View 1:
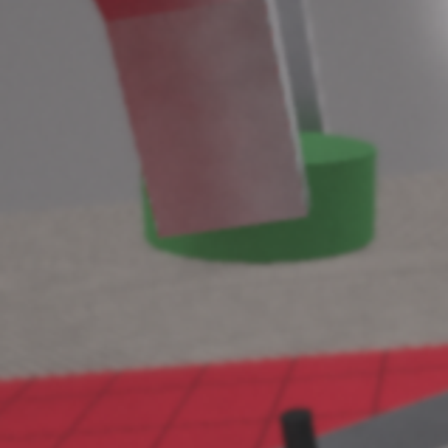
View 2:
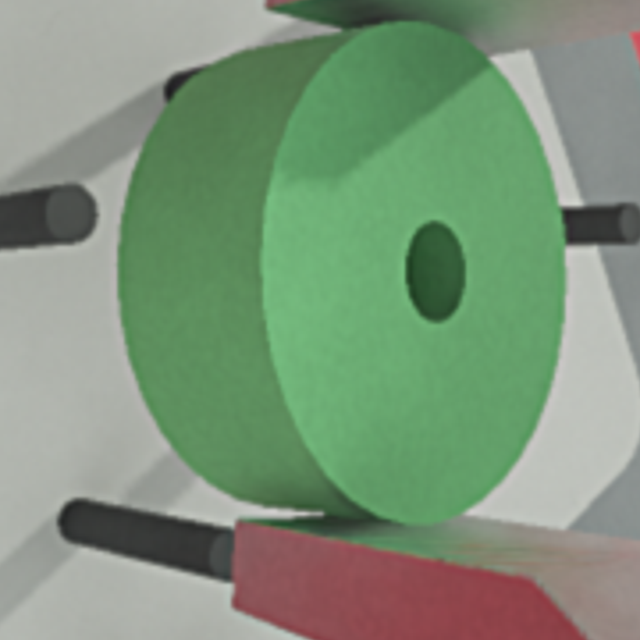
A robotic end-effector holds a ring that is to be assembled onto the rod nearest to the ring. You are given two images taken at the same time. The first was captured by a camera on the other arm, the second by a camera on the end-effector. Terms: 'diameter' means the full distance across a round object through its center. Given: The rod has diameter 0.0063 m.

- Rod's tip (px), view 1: (295, 414)
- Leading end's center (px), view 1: (260, 235)
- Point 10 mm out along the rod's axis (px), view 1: (287, 363)
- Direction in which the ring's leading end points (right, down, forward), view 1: [-0.02, 0.94, 0.34]
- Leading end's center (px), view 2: (291, 276)
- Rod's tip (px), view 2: (72, 213)
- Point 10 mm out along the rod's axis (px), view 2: (125, 207)
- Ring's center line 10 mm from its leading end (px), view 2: (388, 273)
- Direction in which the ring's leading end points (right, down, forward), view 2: [-0.77, -0.02, 0.64]
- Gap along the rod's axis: 35.2 mm
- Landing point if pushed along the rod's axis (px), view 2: (68, 285)
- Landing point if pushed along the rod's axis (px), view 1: (291, 430)
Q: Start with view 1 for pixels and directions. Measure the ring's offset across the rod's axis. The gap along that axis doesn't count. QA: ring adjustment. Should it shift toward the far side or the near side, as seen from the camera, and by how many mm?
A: Far side, 7.2 mm
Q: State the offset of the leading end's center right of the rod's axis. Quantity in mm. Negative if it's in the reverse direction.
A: -1.2
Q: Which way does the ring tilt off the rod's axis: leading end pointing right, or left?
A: Left
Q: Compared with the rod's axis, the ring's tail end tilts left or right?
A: Right
